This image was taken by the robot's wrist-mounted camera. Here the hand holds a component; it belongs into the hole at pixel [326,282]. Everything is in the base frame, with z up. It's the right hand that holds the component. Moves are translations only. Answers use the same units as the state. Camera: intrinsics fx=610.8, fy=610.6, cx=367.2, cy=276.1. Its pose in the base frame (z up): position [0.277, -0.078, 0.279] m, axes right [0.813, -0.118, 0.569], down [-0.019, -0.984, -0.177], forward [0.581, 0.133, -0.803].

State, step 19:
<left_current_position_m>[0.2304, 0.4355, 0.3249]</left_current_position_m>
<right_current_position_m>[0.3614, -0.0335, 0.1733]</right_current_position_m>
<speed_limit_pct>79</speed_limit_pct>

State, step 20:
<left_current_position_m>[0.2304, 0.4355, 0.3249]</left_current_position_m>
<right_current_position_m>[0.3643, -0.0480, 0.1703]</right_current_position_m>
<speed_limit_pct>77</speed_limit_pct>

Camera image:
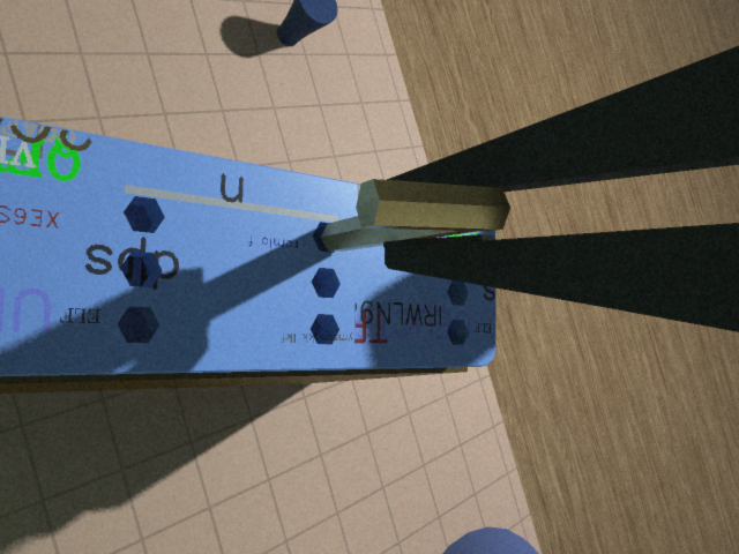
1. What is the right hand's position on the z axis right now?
0.1703 m

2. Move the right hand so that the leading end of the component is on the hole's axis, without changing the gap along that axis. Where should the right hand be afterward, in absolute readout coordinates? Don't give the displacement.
[0.3618, -0.0606, 0.1690]

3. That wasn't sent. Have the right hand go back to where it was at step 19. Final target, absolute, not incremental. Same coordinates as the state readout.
[0.3614, -0.0335, 0.1733]

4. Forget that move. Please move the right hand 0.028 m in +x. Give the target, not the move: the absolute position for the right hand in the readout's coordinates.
[0.3923, -0.0480, 0.1703]
